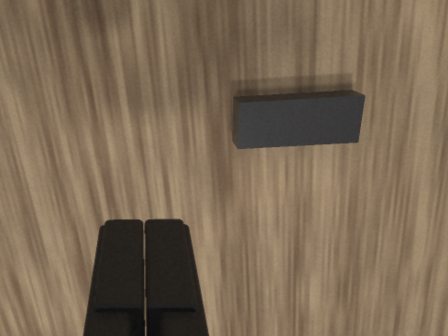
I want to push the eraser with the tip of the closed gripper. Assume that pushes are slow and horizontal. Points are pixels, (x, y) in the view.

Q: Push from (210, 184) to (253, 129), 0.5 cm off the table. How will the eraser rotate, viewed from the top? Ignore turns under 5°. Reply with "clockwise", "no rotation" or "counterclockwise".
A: clockwise
